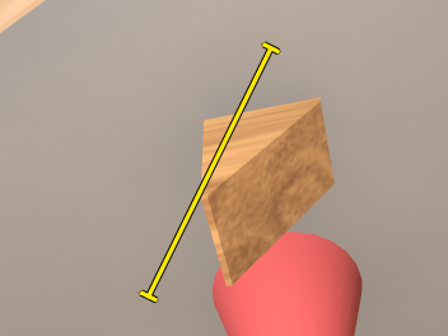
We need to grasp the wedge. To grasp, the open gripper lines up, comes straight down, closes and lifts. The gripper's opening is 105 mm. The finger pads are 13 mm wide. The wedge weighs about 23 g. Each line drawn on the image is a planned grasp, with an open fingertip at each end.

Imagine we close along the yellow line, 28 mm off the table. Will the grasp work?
No
